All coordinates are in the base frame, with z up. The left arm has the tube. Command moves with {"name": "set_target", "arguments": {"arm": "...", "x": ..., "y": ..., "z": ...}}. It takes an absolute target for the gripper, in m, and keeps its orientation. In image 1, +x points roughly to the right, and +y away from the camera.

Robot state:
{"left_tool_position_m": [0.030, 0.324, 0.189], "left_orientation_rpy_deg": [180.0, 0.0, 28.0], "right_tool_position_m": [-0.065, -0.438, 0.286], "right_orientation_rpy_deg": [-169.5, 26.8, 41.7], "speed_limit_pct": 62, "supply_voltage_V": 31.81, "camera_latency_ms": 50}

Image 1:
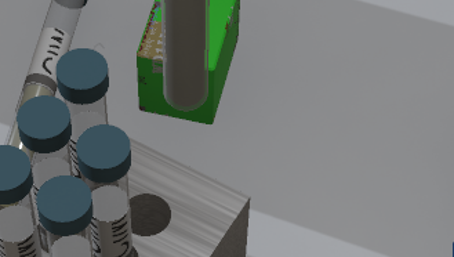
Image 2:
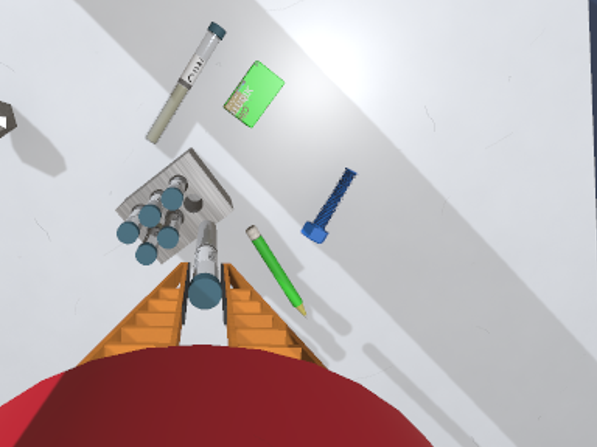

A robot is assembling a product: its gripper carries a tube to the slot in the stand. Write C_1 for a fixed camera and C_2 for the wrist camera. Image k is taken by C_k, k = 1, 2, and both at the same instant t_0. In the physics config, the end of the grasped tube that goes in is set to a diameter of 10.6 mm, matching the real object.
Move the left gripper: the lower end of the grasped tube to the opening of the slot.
{"name": "set_target", "arguments": {"arm": "left", "x": 0.019, "y": 0.322, "z": 0.135}}

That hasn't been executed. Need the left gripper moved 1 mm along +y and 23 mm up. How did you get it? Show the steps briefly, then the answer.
Now at [0.030, 0.324, 0.189]
Move by [0.000, 0.001, 0.023]
x: 0.030 + 0.000 = 0.030
y: 0.324 + 0.001 = 0.325
z: 0.189 + 0.023 = 0.212
Final answer: {"name": "set_target", "arguments": {"arm": "left", "x": 0.030, "y": 0.325, "z": 0.212}}
